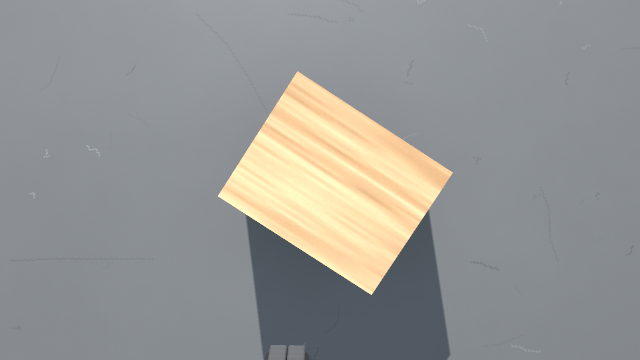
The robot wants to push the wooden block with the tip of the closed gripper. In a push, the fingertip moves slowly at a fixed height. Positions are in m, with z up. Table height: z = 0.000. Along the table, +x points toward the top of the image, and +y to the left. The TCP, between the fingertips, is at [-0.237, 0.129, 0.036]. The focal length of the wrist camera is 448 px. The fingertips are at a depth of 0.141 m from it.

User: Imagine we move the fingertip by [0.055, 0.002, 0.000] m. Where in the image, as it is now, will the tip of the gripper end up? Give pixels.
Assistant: [279, 182]

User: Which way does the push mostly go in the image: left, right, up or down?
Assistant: up

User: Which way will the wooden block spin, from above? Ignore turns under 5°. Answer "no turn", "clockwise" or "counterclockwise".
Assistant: clockwise
